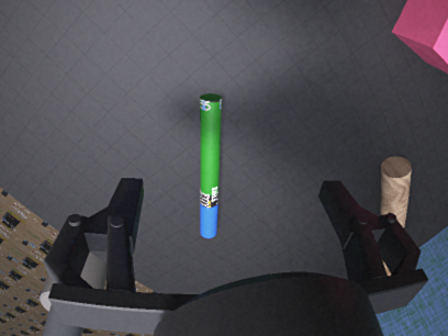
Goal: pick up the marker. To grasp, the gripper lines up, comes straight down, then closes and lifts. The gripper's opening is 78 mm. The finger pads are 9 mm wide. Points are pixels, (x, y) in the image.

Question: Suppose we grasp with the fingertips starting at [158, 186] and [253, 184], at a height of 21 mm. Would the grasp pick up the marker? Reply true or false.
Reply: false
